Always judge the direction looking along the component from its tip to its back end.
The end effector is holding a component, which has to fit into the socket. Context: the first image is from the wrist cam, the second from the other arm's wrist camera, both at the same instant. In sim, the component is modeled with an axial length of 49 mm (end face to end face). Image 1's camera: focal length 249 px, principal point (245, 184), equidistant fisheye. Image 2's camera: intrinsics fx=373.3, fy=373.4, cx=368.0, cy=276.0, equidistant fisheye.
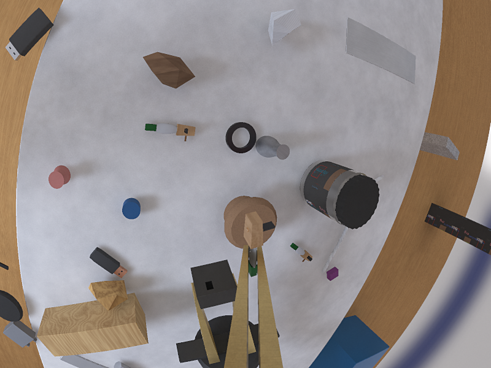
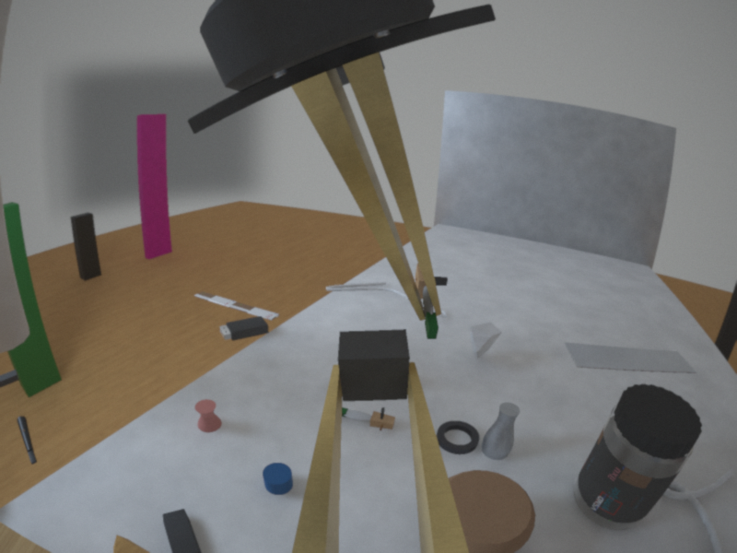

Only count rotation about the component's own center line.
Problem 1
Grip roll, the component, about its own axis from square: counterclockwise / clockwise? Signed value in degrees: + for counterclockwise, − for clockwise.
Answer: -23.0

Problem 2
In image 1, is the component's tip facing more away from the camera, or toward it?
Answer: Away

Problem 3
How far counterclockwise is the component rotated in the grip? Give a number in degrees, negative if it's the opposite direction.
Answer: -23.0

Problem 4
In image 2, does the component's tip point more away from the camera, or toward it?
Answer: Toward
